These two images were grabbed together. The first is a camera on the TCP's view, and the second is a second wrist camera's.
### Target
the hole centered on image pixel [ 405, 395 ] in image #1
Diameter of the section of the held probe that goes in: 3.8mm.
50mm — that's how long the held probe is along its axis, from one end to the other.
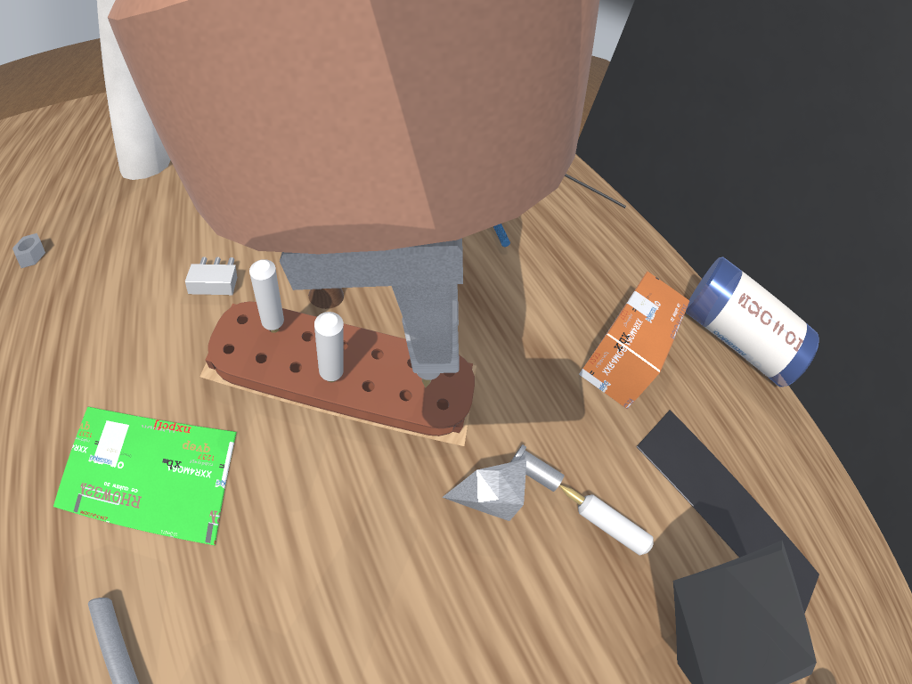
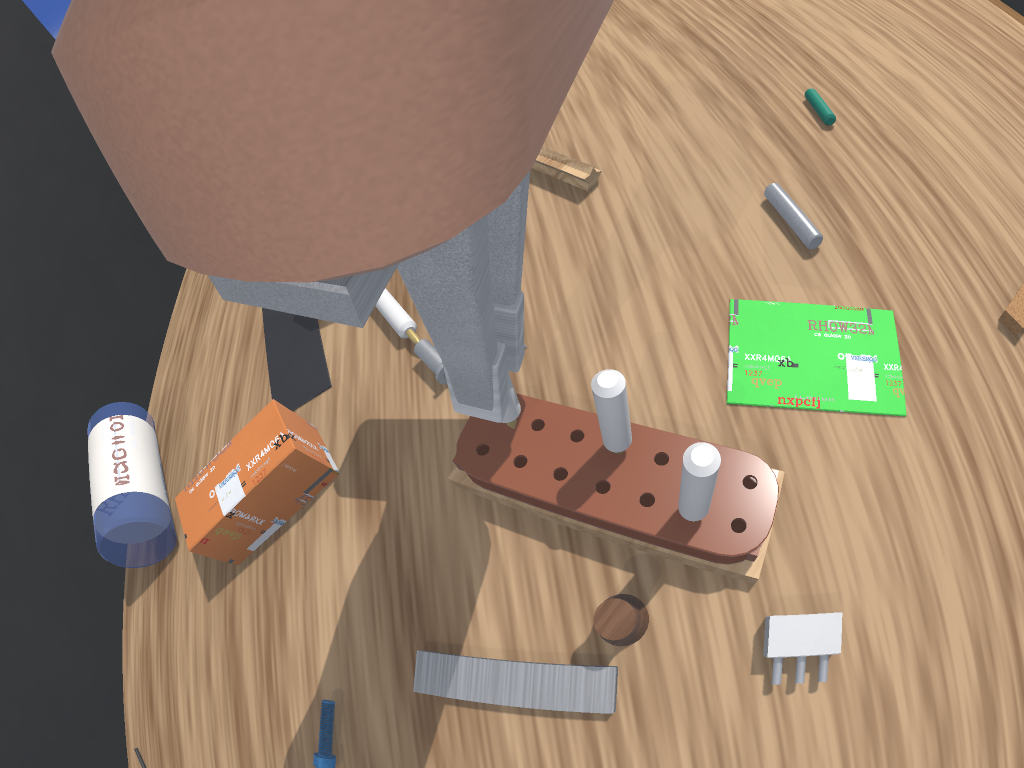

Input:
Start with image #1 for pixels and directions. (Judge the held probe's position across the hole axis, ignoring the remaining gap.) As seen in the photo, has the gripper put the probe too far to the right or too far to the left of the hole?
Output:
It has put it too far to the right.
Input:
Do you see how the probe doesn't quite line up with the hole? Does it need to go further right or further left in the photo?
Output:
It needs to go further left.
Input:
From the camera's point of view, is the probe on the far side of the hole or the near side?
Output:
The far side
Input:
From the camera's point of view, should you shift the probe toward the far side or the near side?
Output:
The near side
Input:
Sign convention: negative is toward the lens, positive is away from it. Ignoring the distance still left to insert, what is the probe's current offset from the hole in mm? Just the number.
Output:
5.4
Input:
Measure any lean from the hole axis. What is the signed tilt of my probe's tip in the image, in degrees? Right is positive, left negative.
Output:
5°
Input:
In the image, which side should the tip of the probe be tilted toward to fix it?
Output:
Left
